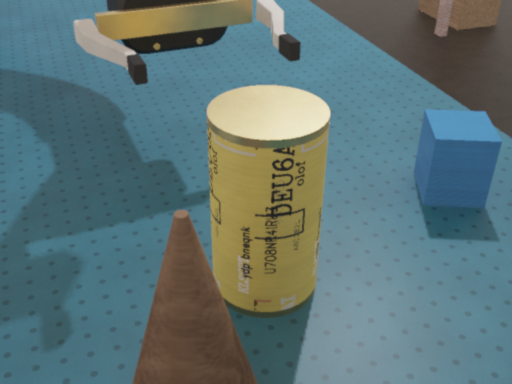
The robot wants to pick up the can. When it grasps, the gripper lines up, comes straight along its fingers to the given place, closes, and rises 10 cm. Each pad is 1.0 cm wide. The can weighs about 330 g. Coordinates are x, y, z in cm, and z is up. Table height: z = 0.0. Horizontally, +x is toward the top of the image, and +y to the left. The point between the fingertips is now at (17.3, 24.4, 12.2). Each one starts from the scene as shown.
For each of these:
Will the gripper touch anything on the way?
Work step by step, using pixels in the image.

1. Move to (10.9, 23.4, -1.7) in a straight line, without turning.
Path of the gripper's tip: (221, 62) to (236, 295)
Height above the table: 12.2 cm to -1.7 cm
After 10.5 cm, the body of the gripper hits the table at (215, 176).
Answer: Yes

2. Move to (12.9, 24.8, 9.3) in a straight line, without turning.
Path of the gripper's tip: (221, 62) to (212, 136)
Height above the table: 12.2 cm to 9.3 cm
Nothing is in the way.
Answer: No
